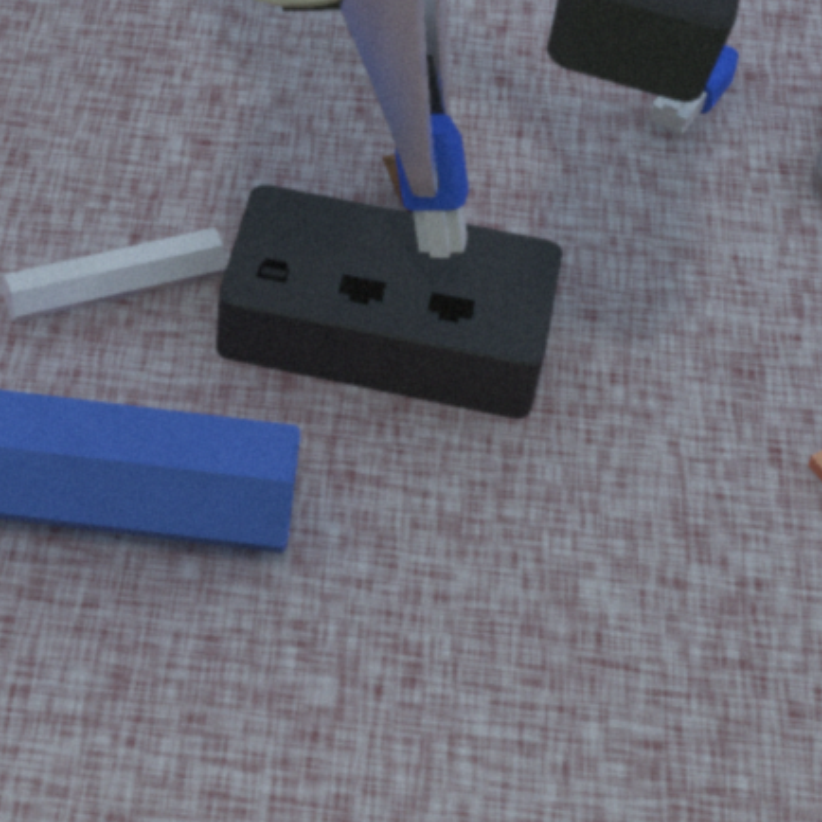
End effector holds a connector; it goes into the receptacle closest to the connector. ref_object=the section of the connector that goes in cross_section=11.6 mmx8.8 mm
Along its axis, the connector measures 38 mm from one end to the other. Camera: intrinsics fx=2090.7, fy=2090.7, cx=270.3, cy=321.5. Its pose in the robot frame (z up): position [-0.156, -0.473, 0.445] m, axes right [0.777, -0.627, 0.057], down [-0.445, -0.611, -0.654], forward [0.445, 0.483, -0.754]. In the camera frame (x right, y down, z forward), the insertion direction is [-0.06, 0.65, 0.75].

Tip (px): (443, 245)
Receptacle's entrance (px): (451, 305)
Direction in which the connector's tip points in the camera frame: [0.17, 0.79, 0.59]
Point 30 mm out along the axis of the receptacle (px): (465, 229)
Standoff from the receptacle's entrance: 22.6 mm
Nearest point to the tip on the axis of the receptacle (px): (461, 248)
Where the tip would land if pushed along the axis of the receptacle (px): (433, 302)
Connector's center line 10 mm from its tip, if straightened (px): (448, 219)
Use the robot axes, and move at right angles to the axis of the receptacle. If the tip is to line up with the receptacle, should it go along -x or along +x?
+x
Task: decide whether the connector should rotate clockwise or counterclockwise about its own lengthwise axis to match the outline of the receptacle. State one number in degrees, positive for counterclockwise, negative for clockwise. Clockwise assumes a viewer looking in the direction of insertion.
1
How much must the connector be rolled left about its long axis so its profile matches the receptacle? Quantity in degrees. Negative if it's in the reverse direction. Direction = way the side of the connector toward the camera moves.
-1
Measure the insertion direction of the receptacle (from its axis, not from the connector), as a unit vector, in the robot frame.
[0.00, 0.00, -1.00]
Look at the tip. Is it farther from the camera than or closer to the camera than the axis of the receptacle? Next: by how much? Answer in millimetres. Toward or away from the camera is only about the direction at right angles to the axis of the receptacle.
0.1 mm farther
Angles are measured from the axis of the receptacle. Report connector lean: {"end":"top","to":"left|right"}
{"end":"top","to":"left"}
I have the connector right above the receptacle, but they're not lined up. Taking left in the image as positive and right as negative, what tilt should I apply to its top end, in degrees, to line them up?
-15°
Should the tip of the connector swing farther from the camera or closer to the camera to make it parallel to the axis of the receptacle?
Farther
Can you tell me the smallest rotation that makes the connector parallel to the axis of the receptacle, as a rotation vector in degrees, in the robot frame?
[18, 2, 0]
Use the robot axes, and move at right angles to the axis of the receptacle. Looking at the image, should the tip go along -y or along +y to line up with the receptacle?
-y
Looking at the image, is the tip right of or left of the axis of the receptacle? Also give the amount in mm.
4.9 mm left
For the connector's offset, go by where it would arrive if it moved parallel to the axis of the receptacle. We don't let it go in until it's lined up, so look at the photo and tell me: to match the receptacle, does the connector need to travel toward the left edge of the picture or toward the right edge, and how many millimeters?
Toward the right edge, 4.9 mm
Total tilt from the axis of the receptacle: 18 degrees
